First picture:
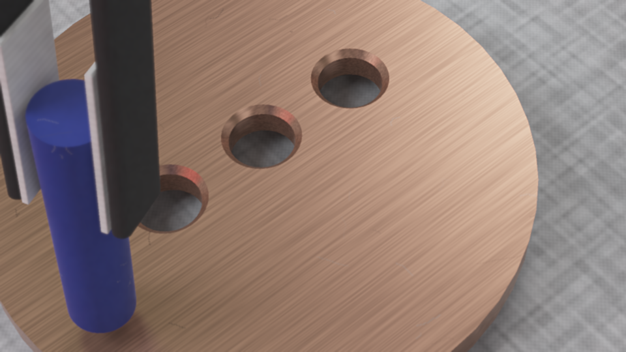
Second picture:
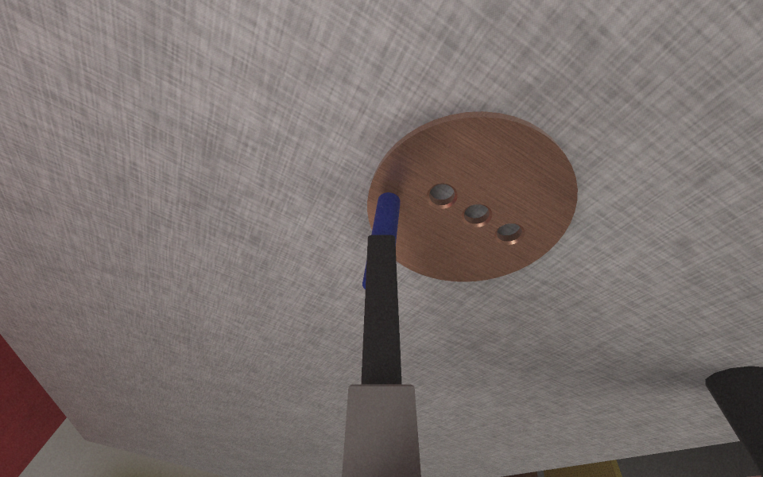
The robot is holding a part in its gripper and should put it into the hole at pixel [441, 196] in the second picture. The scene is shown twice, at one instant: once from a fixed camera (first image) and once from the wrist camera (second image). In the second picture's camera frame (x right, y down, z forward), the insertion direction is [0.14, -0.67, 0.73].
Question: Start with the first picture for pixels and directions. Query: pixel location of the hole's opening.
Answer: (166, 198)
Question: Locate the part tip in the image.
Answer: (101, 302)
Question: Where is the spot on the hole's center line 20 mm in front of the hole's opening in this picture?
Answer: (154, 142)
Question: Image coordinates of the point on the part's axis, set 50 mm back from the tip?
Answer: (76, 154)
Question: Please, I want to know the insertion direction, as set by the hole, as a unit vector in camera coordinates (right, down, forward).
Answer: [0.03, 0.58, 0.81]
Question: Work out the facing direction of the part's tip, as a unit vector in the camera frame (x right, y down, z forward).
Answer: [-0.06, 0.58, 0.81]
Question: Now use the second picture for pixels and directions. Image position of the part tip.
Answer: (389, 201)
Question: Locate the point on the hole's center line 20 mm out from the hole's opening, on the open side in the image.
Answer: (442, 216)
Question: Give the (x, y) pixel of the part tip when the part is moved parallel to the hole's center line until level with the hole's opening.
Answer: (390, 195)
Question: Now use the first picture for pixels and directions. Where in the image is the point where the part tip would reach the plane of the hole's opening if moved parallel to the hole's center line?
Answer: (107, 319)
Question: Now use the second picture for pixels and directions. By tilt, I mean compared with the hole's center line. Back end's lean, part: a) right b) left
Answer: a
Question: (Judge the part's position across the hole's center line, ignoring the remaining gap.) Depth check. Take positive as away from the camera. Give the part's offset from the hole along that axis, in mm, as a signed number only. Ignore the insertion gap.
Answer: +2
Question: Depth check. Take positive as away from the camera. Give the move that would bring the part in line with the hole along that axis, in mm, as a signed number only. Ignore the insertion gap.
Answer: -2
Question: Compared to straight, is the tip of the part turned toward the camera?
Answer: Yes
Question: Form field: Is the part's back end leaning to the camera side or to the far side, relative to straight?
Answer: The back end leans 5° to the far side.
